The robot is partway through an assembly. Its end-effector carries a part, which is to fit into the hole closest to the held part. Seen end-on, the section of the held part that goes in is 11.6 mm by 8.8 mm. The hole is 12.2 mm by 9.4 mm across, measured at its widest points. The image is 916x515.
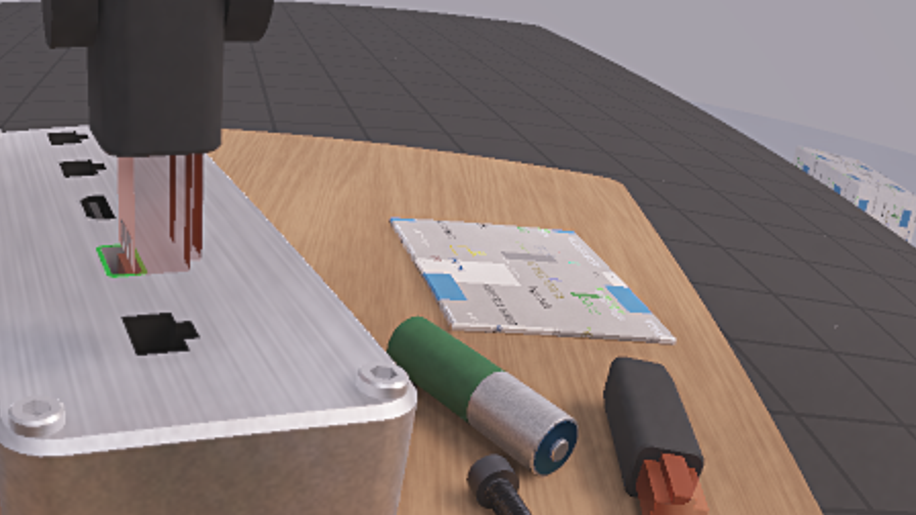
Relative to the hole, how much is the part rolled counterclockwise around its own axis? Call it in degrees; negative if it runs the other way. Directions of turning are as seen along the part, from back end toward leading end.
0
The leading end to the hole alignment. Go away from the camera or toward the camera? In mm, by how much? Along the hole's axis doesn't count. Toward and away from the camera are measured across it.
Away, 6.1 mm
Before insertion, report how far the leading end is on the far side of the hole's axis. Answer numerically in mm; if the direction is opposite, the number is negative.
-6.1
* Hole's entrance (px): [154, 333]
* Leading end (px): [153, 256]
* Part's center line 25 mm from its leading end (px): [152, 57]
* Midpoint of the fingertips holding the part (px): [151, 40]
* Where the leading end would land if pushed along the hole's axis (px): [154, 354]
